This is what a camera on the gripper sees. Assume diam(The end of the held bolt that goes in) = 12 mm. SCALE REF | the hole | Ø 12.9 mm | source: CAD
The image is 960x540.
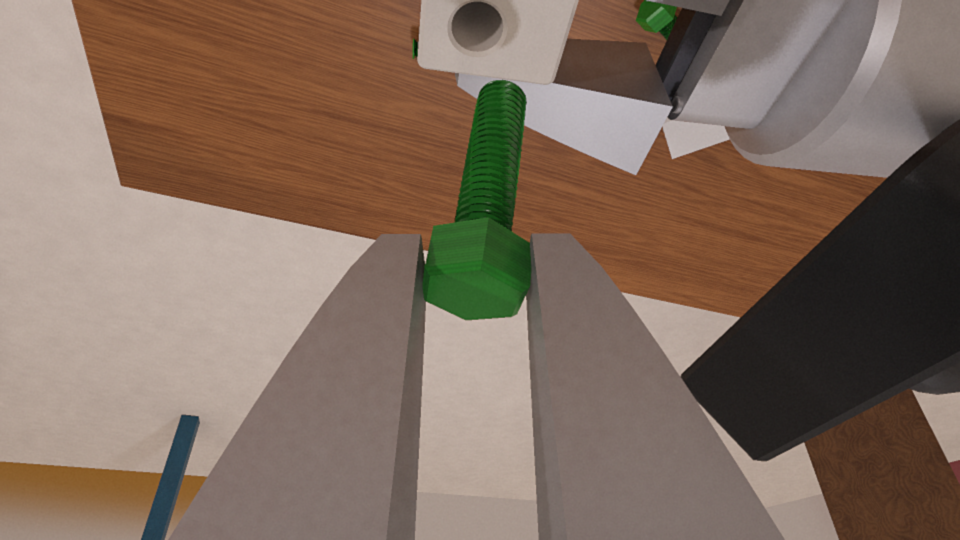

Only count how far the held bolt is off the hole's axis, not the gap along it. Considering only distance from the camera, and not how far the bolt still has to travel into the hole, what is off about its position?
It is too far from the camera
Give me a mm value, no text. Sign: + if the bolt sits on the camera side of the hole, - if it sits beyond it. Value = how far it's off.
-7.6
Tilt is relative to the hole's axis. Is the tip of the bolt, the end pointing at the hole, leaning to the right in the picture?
Yes
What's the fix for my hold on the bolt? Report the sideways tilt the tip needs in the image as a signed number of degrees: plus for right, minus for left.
-7°
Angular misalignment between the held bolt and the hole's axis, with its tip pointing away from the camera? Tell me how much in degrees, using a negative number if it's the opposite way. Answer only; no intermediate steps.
-3
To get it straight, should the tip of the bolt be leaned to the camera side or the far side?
Lean it 3° to the far side.
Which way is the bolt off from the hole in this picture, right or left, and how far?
Right, 5.5 mm
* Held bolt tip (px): [502, 99]
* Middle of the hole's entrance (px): [477, 29]
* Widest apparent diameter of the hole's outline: 52 px
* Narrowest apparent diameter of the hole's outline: 50 px
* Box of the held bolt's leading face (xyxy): [478, 79, 526, 118]
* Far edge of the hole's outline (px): [478, 53]
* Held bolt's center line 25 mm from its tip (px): [490, 176]
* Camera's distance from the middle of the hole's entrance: 14.2 cm
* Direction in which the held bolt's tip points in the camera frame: [0.12, -0.83, 0.54]
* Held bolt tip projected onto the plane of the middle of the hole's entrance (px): [499, 57]
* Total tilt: 8 degrees
